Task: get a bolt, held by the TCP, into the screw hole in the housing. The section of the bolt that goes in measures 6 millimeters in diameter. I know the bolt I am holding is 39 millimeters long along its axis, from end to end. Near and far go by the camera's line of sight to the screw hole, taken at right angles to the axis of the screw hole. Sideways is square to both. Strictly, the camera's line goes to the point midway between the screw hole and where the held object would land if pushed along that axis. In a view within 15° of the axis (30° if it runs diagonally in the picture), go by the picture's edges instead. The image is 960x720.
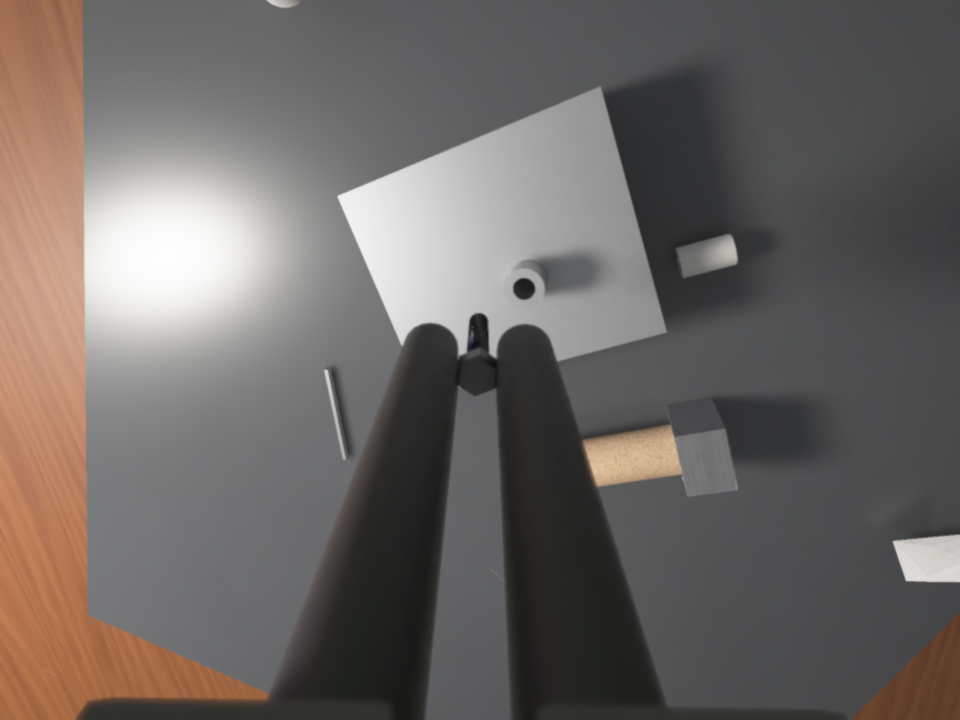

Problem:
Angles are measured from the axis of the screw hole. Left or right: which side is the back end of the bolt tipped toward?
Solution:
Right
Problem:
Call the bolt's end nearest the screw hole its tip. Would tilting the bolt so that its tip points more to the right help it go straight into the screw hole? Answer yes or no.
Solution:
yes
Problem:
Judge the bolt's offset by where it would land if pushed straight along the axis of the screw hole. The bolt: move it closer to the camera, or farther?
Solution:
Closer
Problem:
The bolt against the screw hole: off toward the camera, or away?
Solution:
away
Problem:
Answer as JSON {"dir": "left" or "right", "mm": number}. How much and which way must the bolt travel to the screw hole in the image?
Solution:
{"dir": "right", "mm": 7.2}
